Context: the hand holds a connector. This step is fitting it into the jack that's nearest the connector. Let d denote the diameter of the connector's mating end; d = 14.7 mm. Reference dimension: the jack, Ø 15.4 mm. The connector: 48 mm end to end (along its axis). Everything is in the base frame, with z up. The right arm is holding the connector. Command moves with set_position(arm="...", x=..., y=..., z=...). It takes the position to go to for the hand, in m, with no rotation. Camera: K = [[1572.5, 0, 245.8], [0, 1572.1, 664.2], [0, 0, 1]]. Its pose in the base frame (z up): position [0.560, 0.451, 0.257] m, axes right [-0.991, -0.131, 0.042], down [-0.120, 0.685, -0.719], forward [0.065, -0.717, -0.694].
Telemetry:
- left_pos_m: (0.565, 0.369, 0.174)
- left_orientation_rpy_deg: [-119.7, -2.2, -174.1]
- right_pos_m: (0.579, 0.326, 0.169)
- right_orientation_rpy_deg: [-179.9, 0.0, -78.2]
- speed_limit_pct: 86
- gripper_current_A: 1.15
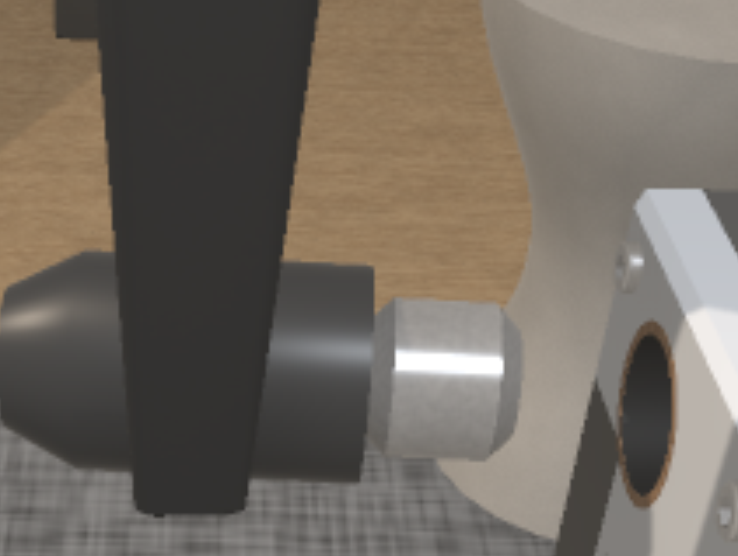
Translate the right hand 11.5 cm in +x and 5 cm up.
set_position(arm="right", x=0.694, y=0.326, z=0.219)
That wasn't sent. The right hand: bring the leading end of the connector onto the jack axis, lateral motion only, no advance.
set_position(arm="right", x=0.579, y=0.326, z=0.165)
